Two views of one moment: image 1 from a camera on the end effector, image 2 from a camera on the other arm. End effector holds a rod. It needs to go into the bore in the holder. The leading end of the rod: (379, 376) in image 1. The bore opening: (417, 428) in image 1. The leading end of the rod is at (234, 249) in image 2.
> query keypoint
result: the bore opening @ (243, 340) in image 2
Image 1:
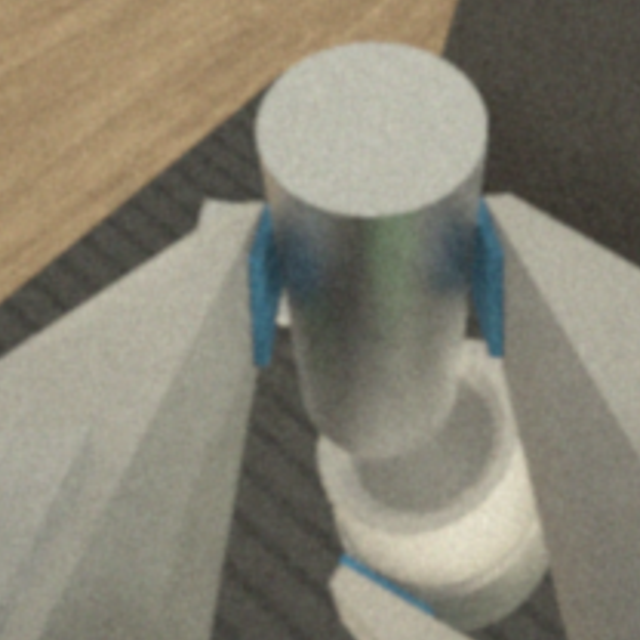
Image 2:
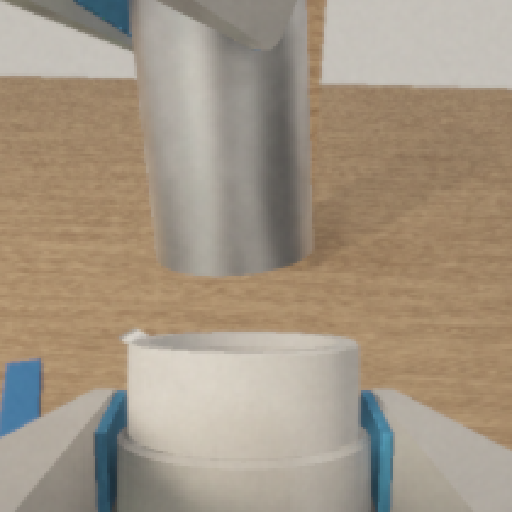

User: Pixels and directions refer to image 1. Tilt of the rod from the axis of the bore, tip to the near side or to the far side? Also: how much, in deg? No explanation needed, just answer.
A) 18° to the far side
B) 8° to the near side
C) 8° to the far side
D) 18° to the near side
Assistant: A

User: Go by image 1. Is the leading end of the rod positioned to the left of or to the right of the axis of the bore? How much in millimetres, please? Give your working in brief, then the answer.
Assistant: Tip at (379, 376), bore at (417, 428)
Gap along the axis ≈ 13.5 mm
Pushed straight in, it lands at (402, 431)
Its miss has a component of 14.8 px left
Scale that way ≈ 6.35 px/mm
Offset = 14.8 / 6.35 = 2.3 mm
Answer: 2.3 mm left

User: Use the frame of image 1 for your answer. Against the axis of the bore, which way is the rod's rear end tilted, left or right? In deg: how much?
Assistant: 10° right
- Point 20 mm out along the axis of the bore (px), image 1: (382, 344)
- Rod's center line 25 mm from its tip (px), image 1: (376, 288)
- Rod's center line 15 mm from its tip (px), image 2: (227, 150)
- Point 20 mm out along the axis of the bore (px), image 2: (243, 205)
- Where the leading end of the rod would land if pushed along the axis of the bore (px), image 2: (234, 339)
